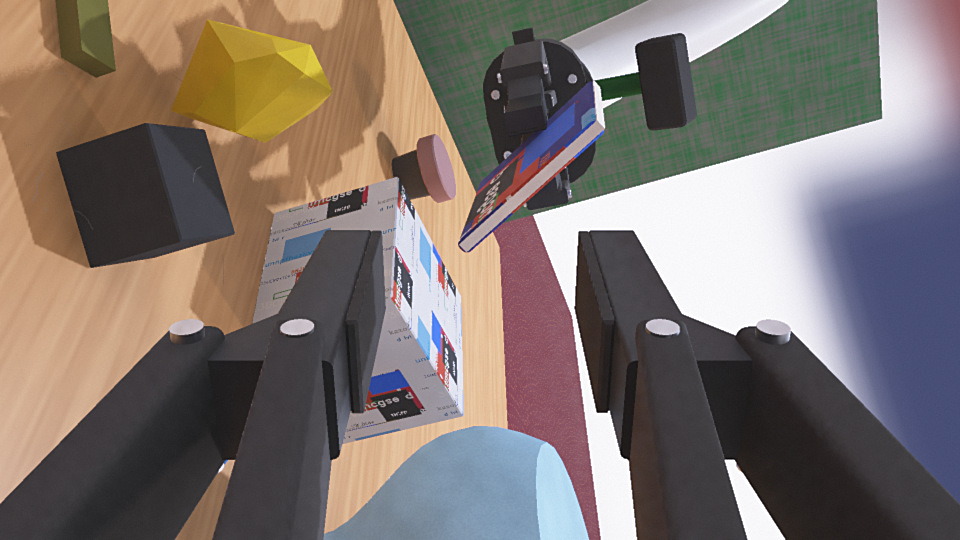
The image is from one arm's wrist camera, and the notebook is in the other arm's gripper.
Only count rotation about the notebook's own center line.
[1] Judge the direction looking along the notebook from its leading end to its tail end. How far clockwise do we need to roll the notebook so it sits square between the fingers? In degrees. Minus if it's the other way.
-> +32
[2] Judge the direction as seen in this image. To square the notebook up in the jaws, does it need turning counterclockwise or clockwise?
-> clockwise
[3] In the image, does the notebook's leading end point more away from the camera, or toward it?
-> toward
